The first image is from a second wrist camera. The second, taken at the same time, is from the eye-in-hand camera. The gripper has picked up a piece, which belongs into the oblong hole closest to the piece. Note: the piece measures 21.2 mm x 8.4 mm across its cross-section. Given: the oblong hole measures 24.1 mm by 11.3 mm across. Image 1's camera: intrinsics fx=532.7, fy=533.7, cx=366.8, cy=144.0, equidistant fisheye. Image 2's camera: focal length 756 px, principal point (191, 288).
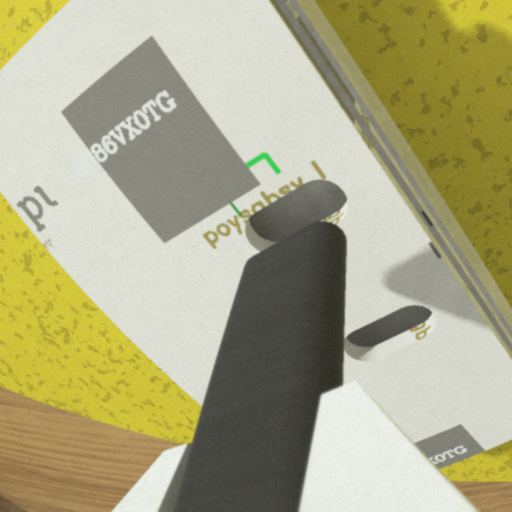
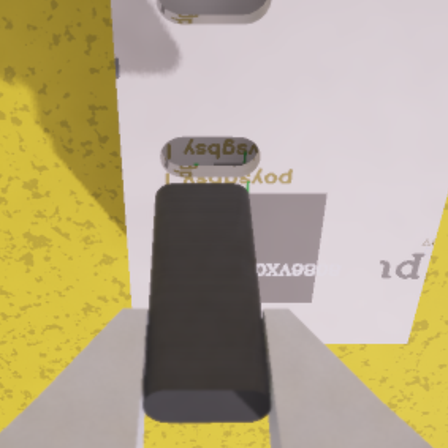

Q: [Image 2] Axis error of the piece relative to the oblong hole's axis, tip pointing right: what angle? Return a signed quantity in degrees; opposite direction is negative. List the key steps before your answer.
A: Tip at (202, 198)
50 mm back along its center line: (206, 361)
If it were straight, that would be at (205, 361)
The difference has a component of 1.1 px right
At about 5.76 px/mm, that's 1.1 / 5.76 = 0.2 mm
Its rear end leans asin(0.2 / 50) = 0° that way
Final answer: 0

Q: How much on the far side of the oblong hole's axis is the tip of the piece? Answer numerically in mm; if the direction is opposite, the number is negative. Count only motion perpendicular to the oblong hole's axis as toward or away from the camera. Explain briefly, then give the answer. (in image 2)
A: Image 2: tip at (202, 198), oblong hole at (210, 157)
Image 1: tip at (294, 257), oblong hole at (295, 218)
Let g be the gap along the axis, d the offset away from image 2's camera, and s the offset to the right in image 2
s ≈ -2.1 mm
In image 2 it looks 9.0 mm out along the axis: 0.52 g + 0.85 d + 0.01 s = 9.0
In image 1 it looks 6.9 mm out along the axis: 0.5 g - 0.58 d + 0.64 s = 6.9
Solving: g = 16.8 mm, d = 0.3 mm
Final answer: 0.3

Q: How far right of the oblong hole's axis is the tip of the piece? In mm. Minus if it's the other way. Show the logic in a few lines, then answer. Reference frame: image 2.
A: Tip at (202, 198), oblong hole at (210, 157)
Gap along the axis ≈ 16.8 mm
Pushed straight in, it lands at (201, 159)
Its miss has a component of 8.7 px left
Scale that way ≈ 4.17 px/mm
Offset = 8.7 / 4.17 = 2.1 mm
Final answer: -2.1

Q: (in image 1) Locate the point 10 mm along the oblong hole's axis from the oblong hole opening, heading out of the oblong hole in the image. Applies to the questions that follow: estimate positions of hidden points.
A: (290, 244)

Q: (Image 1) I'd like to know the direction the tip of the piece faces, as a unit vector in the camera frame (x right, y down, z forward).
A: [-0.02, -0.37, 0.93]

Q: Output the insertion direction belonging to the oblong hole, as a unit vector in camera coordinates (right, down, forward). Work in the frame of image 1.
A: [-0.02, -0.37, 0.93]

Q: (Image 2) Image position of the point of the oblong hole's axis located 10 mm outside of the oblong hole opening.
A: (211, 180)

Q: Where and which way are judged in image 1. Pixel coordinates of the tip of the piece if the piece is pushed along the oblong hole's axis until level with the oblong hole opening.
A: (302, 212)

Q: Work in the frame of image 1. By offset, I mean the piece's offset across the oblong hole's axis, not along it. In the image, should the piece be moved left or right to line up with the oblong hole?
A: Left

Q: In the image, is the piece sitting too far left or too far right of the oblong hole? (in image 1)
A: Right
